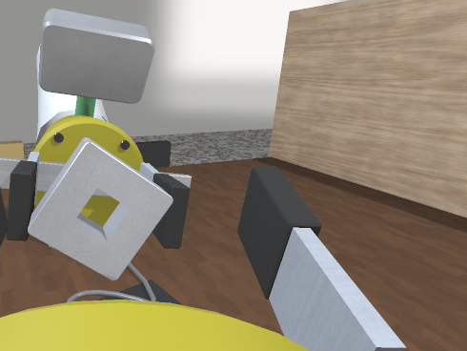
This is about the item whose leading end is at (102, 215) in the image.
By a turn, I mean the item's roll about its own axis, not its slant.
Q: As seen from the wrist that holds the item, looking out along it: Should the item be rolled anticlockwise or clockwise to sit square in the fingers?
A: clockwise
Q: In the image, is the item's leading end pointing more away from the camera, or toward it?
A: toward
